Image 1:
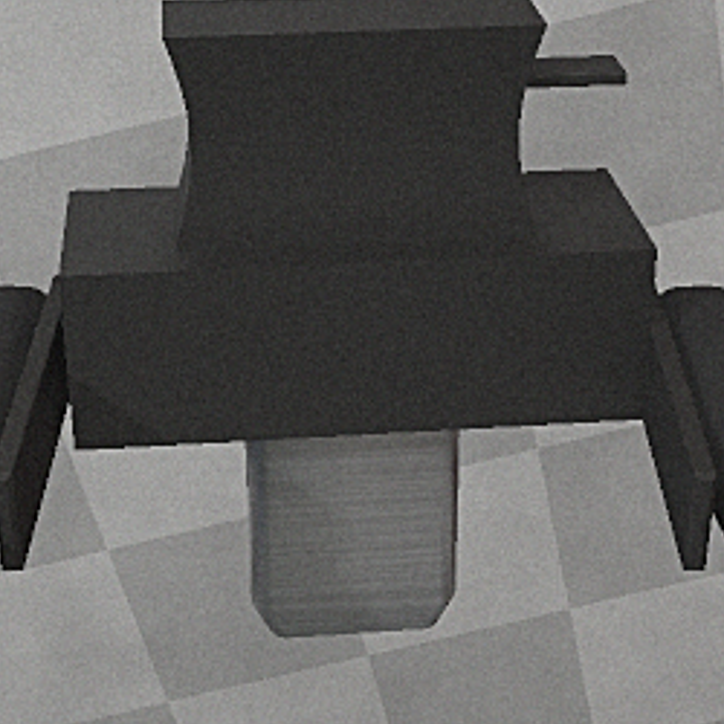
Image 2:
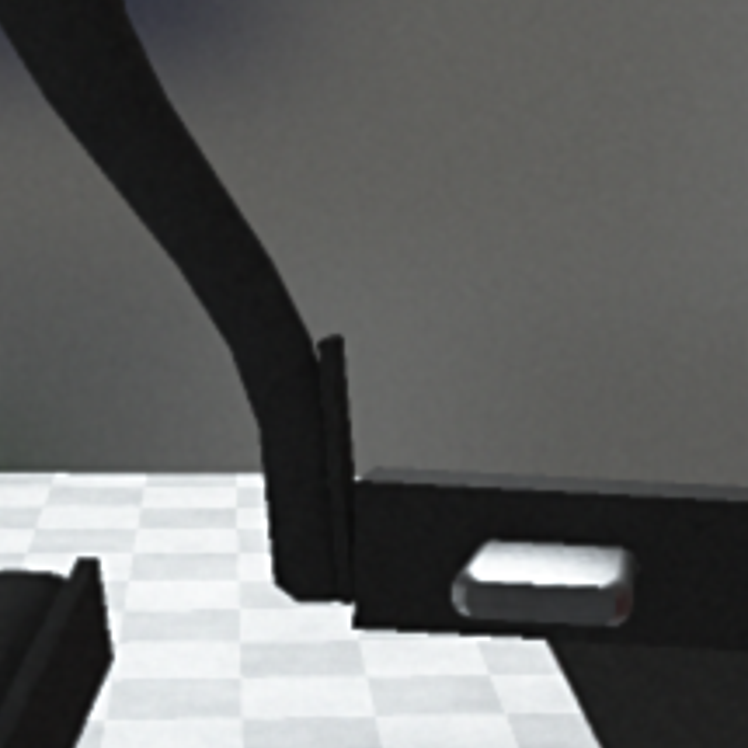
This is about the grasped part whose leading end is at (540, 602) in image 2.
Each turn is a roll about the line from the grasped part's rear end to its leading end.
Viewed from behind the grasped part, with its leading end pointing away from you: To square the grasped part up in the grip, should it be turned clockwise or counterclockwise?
Clockwise
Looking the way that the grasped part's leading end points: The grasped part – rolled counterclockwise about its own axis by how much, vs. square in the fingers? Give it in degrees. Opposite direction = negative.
6
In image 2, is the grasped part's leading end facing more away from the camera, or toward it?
Toward
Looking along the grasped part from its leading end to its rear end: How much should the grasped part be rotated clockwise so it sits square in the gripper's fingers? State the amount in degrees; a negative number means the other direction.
-6
